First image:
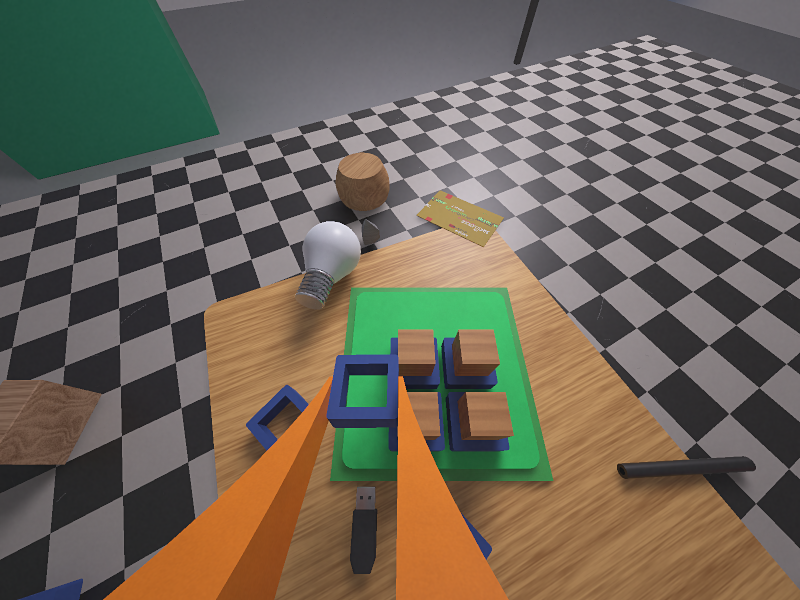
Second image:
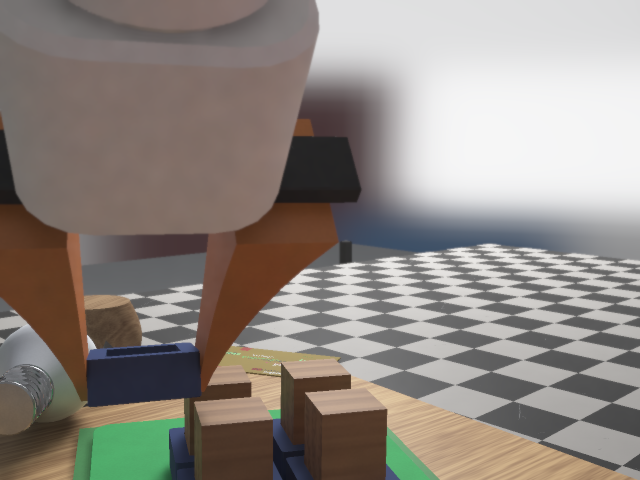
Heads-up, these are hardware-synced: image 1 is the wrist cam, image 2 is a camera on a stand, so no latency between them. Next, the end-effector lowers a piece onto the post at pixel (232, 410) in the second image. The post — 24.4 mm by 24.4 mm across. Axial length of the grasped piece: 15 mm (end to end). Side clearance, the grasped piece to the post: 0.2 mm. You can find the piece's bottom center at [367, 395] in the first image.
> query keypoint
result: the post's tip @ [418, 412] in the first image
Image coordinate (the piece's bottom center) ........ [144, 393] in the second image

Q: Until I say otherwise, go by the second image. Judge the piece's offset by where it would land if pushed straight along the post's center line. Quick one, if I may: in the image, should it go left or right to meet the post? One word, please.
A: right
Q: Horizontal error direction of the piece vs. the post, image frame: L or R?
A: L
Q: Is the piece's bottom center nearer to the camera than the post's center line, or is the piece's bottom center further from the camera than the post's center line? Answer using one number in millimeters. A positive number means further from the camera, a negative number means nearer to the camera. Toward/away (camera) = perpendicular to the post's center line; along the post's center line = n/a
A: 6.3
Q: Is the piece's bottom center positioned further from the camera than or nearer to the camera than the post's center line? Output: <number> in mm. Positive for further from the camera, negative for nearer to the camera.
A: 6.3
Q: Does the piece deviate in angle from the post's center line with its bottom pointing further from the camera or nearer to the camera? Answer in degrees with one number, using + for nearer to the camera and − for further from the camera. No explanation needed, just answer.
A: 10
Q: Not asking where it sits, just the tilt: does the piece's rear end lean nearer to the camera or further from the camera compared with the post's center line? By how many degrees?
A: 10° further
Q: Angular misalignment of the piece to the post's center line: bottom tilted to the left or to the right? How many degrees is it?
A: 2° right
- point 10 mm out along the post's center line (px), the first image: [419, 410]
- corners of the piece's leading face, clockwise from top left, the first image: [341, 366], [398, 366], [398, 427], [331, 428]
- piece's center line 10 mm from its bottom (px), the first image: [365, 388]
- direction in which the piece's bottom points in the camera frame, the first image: [0.01, 0.65, 0.76]
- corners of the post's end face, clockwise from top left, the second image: [194, 401], [259, 396], [273, 419], [201, 426]
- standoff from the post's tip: 5.6 mm
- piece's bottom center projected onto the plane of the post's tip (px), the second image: [144, 408]
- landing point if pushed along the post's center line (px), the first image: [368, 397]
